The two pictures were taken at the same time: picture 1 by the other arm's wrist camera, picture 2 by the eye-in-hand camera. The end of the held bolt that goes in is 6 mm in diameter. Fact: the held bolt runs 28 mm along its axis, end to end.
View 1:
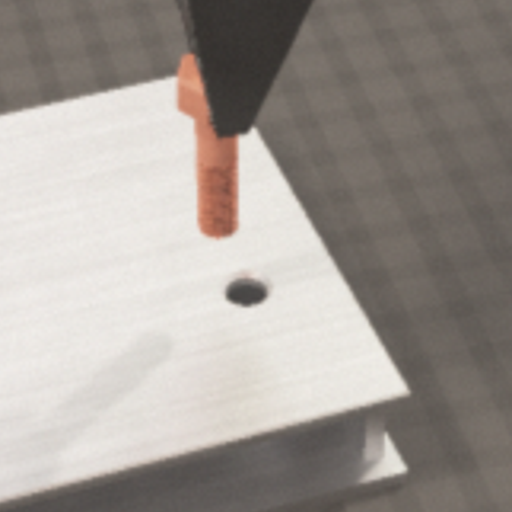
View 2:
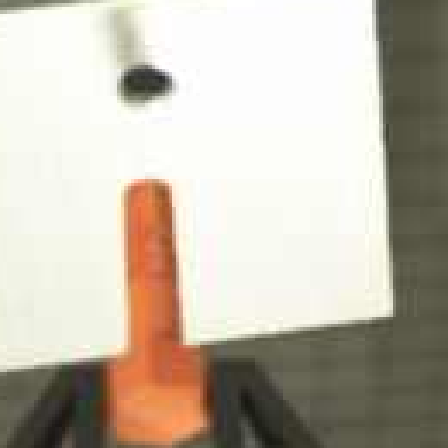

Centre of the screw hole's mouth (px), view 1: (246, 288)
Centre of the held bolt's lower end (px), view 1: (218, 226)
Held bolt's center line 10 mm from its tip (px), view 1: (217, 171)
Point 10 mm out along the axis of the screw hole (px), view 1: (245, 235)
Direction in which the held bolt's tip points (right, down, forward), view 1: [0.04, 0.76, 0.65]
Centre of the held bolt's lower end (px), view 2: (147, 192)
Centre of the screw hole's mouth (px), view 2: (146, 89)
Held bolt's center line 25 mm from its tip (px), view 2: (158, 395)
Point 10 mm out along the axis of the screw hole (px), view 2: (148, 154)
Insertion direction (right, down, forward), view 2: [-0.11, -0.62, 0.78]
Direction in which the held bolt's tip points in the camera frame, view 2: [-0.13, -0.62, 0.78]
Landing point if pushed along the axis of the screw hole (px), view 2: (145, 111)
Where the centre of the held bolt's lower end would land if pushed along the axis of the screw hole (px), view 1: (220, 291)
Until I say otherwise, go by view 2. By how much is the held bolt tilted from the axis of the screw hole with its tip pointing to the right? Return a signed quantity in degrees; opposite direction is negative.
-1
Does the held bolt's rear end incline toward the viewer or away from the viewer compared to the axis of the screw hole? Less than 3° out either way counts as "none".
none
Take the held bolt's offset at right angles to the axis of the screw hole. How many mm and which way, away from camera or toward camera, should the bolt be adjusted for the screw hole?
3.7 mm toward the camera.
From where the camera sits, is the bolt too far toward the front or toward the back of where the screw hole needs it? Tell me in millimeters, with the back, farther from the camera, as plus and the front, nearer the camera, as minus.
+3.7 mm
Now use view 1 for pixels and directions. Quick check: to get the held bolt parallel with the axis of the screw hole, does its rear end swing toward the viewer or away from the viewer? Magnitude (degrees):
Away, 1°
